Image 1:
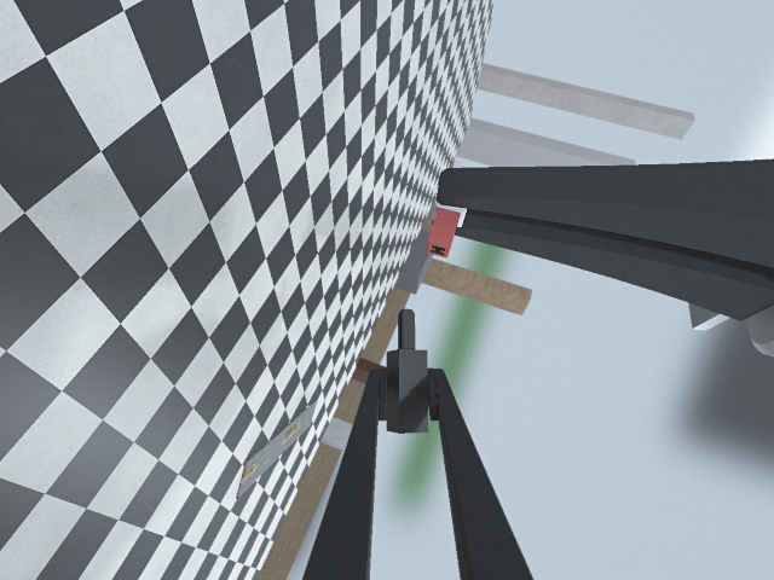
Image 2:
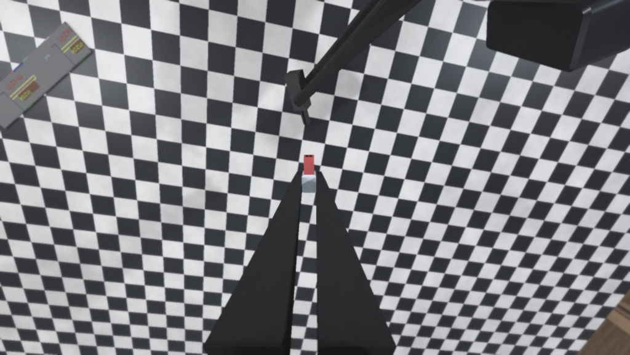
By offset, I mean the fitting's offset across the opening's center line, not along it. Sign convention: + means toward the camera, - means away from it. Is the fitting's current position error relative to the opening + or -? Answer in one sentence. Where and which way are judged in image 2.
The error is -.
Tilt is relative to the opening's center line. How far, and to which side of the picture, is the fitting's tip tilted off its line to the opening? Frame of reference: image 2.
13° to the right
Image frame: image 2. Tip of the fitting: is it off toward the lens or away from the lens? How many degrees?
Away from the lens, 16°
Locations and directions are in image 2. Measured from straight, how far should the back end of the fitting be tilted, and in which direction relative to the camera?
16°, away from the camera
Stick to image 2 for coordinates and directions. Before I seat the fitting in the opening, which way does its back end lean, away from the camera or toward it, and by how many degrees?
Toward the camera, by 16 degrees.
